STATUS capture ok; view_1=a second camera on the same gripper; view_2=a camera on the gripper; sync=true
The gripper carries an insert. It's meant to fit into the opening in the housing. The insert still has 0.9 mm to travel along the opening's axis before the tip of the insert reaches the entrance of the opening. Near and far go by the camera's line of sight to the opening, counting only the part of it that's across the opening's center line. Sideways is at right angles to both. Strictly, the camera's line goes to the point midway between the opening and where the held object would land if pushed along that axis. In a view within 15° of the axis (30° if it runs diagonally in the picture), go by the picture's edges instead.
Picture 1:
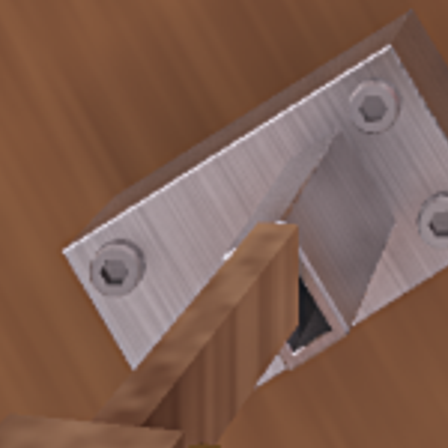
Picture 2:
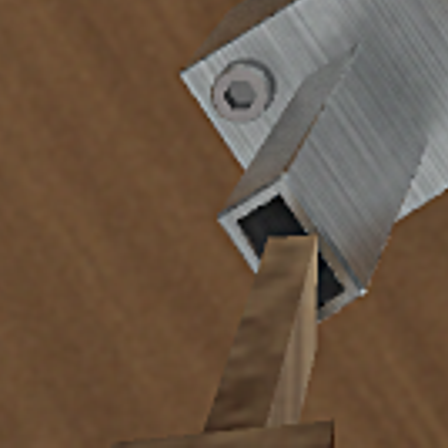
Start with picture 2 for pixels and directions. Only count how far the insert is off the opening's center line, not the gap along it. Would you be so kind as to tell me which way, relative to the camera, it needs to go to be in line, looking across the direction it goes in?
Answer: Toward the camera

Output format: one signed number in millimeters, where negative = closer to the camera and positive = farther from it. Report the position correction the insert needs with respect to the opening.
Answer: -2.6

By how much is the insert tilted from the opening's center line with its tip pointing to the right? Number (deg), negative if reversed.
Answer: -5

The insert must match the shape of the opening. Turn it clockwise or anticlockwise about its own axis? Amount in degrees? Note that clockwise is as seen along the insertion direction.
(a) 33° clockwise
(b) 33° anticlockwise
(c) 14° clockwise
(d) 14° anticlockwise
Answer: b

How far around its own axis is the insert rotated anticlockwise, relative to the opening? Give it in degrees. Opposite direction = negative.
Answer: -33

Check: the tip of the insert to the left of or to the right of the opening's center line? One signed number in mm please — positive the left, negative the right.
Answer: -1.8

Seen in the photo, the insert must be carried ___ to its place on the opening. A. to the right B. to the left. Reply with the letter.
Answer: B

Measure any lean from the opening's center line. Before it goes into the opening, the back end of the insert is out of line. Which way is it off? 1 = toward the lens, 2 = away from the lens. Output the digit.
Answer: 1
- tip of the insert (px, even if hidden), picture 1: (279, 271)
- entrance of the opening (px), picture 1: (285, 296)
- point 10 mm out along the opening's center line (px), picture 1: (261, 339)
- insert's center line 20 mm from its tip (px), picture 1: (200, 376)
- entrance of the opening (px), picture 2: (290, 256)
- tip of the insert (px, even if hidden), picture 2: (292, 292)
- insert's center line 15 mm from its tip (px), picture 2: (270, 370)
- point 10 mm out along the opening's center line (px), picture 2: (259, 315)
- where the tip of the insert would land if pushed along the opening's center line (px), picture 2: (294, 287)
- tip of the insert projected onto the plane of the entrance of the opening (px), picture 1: (281, 267)
